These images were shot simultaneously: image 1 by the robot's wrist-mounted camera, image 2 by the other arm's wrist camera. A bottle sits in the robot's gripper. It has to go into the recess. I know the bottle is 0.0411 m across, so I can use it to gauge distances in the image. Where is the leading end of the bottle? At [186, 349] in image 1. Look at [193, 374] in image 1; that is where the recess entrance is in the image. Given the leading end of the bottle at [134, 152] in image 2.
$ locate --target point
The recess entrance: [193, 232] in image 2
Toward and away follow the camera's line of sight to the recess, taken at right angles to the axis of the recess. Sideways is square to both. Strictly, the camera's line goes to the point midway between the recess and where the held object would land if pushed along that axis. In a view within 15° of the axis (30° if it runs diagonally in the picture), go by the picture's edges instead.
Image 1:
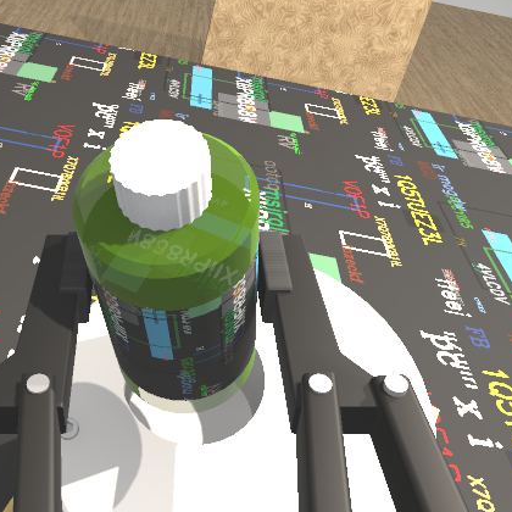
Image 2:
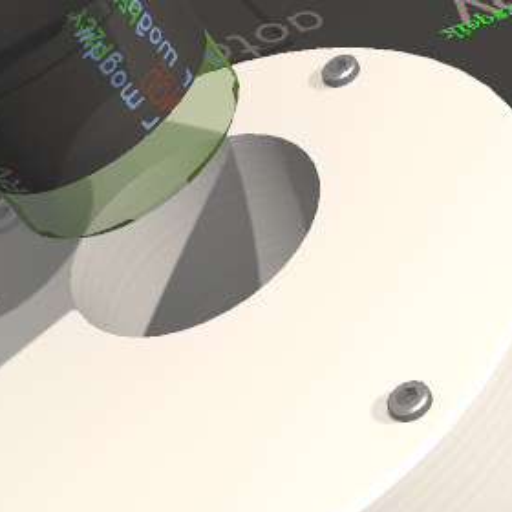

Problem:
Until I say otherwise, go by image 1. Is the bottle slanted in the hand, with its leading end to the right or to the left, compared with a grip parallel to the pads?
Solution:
Right

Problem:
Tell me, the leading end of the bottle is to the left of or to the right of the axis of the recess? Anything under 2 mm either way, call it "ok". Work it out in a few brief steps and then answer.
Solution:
Leading end at [186, 349], recess at [193, 374]
Gap along the axis ≈ 16.9 mm
Pushed straight in, it lands at [184, 375]
Its miss has a component of 8.4 px to the left
Scale that way ≈ 3.15 px/mm
Offset = 8.4 / 3.15 = 2.7 mm
Answer: Left

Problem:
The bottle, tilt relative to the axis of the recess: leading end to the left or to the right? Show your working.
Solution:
Leading end at [186, 349]
50 mm back along its center line: [173, 259]
If it were straight, that would be at [192, 251]
The difference has a component of 17.8 px to the left
At about 4.07 px/mm, that's 17.8 / 4.07 = 4.4 mm
Its back end leans asin(4.4 / 50) = 5° that way, so its leading end points to the right
Answer: Right

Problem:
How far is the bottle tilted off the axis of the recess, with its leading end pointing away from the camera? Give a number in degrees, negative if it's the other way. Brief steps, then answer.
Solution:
If it were straight, the bottle would be seen about 28° from end-on
It's seen about 26° from end-on
Its back end leans 28 - 26 = 2° nearer to the camera, so its leading end points further from the camera
Answer: 2

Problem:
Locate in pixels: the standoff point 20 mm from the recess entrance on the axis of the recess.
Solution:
[195, 343]

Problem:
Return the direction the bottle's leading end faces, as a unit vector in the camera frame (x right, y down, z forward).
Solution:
[0.09, 0.61, 0.79]

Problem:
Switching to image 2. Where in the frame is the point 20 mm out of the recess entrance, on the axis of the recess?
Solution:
[134, 143]

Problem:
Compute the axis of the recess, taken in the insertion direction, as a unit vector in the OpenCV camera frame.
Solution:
[0.35, 0.59, 0.73]

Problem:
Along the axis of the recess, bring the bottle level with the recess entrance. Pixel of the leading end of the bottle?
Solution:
[184, 227]

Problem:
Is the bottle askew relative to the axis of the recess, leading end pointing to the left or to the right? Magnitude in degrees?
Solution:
Right, 3 degrees

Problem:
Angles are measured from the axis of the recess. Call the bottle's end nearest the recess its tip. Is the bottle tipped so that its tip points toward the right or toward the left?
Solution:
Its tip points toward the right.

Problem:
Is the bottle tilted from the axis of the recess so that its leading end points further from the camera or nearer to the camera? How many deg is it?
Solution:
Nearer, 5 degrees

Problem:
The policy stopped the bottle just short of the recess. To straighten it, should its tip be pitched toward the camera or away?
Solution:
Its tip should be pitched away from the camera.
